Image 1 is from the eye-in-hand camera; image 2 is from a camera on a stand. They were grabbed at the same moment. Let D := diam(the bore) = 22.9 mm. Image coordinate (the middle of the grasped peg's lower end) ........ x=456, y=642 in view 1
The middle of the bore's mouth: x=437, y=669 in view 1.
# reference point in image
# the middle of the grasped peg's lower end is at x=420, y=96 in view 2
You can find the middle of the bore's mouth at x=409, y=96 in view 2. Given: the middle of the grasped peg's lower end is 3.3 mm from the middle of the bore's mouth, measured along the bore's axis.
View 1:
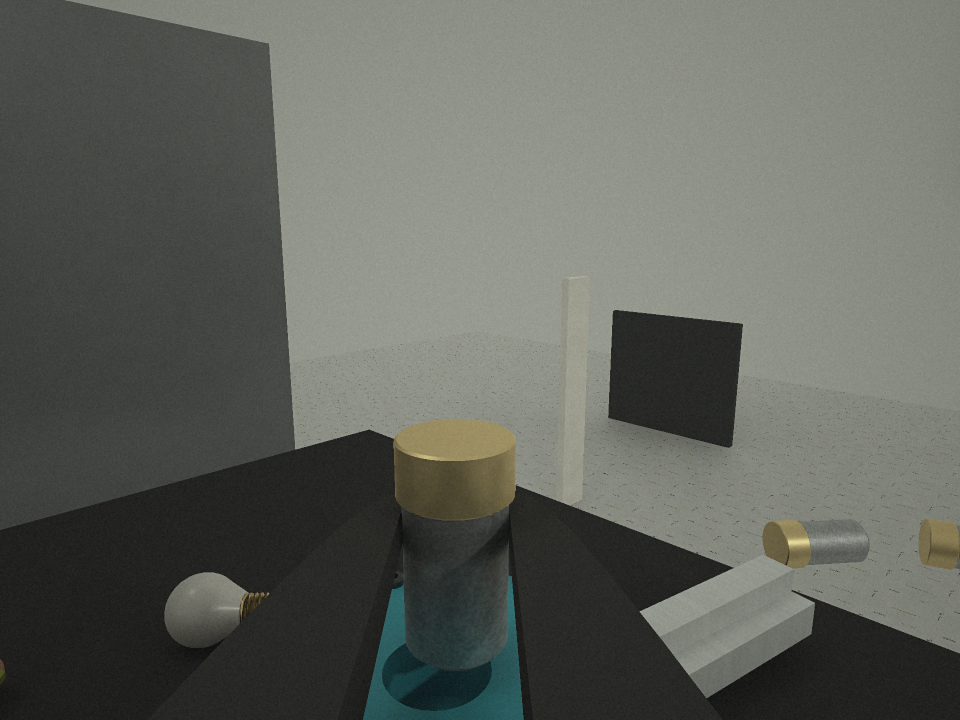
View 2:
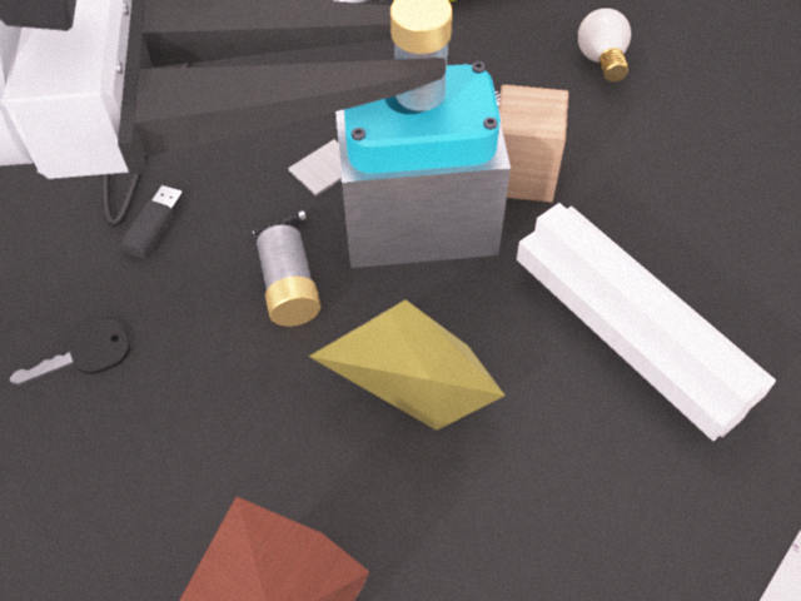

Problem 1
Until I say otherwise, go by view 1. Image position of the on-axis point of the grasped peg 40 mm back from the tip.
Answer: x=455, y=466

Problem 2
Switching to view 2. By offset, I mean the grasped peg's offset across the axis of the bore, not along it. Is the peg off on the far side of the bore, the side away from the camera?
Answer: No

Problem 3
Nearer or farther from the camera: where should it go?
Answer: farther

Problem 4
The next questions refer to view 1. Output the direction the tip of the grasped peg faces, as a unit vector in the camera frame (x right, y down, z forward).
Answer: [0.00, 0.98, 0.21]

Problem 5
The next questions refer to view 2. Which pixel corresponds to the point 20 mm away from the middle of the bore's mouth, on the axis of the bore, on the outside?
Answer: x=409, y=61

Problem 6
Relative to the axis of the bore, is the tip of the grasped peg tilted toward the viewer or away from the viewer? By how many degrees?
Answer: 0 degrees

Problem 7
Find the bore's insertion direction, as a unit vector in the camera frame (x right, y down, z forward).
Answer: [0.01, 0.55, 0.84]

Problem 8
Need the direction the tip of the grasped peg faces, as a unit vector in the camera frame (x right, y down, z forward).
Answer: [0.01, 0.55, 0.84]

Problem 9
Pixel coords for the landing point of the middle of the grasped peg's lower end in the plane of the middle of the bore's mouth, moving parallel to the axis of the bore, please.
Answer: x=420, y=101

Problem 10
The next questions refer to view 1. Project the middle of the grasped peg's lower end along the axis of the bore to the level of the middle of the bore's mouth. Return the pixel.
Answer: x=456, y=656

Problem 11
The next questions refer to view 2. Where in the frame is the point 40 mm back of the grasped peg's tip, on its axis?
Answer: x=421, y=22

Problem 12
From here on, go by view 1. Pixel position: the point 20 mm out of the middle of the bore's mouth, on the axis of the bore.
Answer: x=435, y=583

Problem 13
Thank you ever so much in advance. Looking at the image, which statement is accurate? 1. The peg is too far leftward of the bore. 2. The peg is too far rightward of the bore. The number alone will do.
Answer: 2

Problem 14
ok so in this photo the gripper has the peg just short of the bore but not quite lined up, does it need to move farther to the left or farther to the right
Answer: farther to the left
